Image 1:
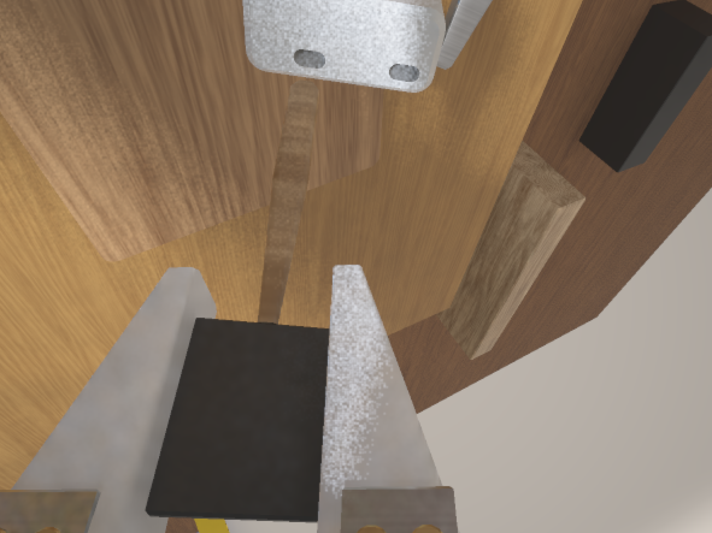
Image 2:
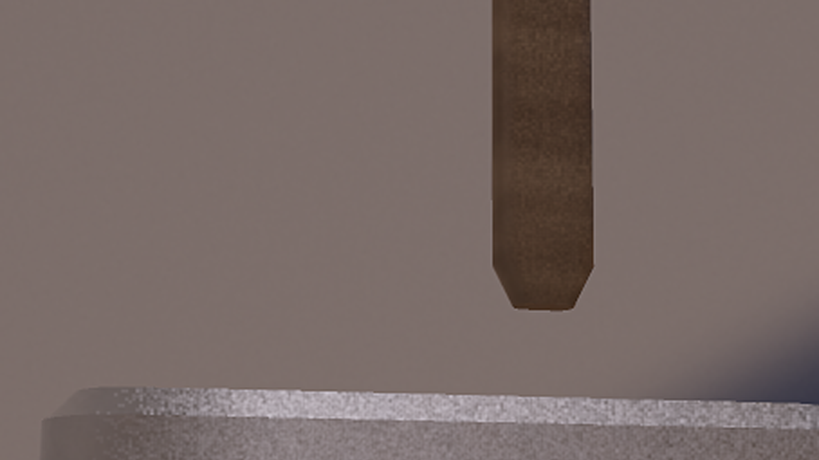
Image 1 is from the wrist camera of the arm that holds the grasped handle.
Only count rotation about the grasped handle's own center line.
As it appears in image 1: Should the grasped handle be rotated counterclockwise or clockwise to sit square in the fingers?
Counterclockwise
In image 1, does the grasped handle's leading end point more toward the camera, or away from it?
Away
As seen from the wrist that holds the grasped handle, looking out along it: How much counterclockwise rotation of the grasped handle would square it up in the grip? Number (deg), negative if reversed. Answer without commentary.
+10
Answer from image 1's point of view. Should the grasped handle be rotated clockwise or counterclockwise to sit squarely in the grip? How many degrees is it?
10° counterclockwise
